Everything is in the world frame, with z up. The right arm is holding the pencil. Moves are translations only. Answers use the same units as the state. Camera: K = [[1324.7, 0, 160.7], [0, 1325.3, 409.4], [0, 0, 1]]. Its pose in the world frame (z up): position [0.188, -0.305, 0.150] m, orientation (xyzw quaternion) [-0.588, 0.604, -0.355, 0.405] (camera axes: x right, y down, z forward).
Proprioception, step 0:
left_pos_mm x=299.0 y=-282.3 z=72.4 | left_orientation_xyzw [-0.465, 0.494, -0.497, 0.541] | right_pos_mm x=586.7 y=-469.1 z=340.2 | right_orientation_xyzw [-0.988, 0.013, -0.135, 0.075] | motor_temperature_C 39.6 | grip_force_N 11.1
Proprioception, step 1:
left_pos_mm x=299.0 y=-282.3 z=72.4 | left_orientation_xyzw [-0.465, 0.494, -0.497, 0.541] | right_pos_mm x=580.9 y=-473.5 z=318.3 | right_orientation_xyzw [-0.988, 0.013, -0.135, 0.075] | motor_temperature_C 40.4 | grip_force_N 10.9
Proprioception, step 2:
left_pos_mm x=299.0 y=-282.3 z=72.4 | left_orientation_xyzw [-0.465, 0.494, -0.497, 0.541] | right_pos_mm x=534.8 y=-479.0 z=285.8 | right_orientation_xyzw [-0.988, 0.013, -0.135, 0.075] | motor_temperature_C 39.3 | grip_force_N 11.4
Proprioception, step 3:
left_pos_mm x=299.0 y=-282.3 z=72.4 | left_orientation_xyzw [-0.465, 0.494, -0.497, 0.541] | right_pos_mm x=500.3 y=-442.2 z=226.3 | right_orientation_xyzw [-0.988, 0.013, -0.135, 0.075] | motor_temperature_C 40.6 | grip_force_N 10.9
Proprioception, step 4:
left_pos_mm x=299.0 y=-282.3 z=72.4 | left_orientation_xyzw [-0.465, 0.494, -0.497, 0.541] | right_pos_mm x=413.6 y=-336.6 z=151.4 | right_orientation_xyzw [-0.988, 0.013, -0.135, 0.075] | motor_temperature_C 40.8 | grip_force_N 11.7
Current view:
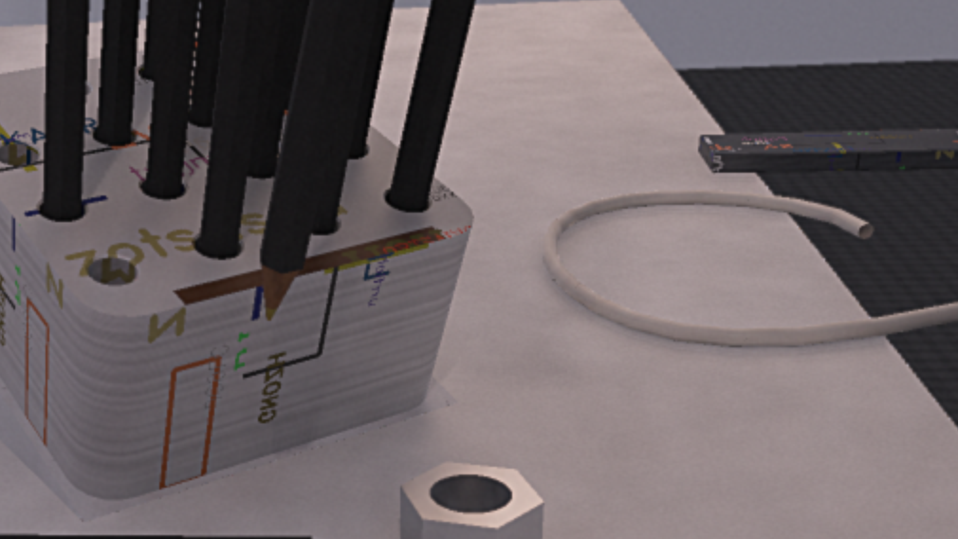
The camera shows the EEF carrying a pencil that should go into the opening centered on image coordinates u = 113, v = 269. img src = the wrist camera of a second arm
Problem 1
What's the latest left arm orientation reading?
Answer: [-0.465, 0.494, -0.497, 0.541]
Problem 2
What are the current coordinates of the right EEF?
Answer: x=413.6 y=-336.6 z=151.4
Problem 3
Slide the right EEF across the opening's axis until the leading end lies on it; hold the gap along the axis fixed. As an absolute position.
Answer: x=431.3 y=-304.7 z=161.4
